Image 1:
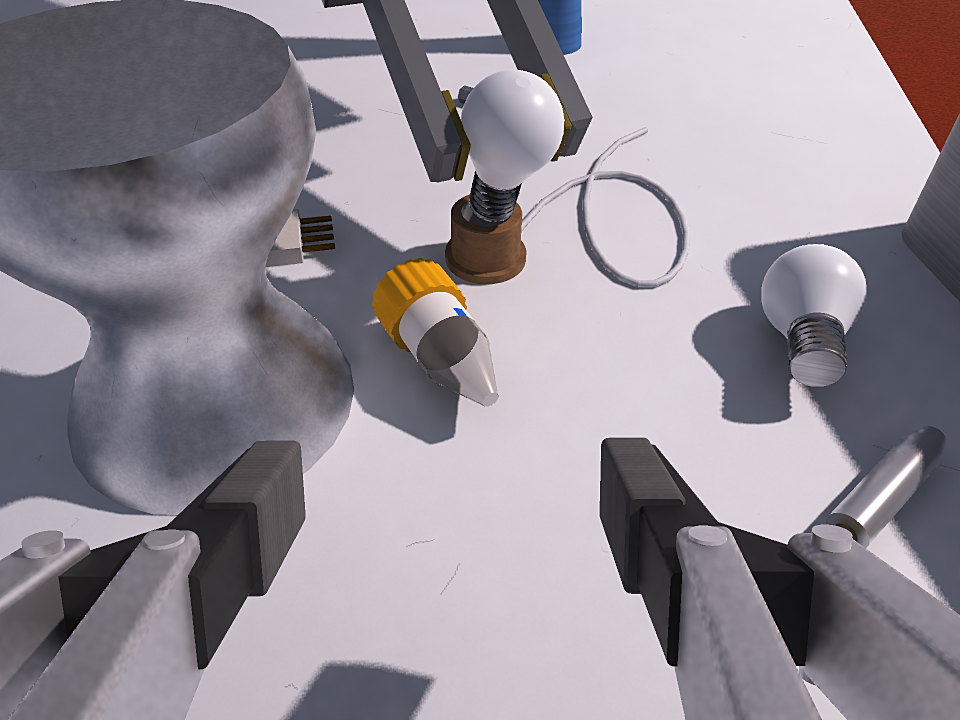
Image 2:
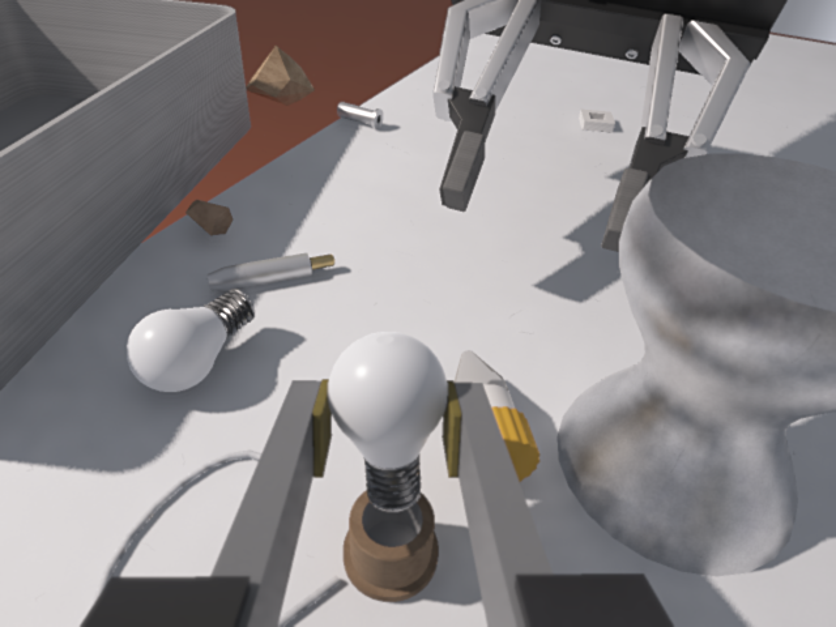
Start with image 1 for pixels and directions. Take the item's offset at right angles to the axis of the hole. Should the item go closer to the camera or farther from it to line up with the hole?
Farther

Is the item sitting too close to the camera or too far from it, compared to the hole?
Too close

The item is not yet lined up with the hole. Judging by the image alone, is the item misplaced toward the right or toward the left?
Toward the right

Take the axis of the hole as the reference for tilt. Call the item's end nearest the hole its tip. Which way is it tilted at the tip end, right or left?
left

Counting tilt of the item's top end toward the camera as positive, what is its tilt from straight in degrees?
12°
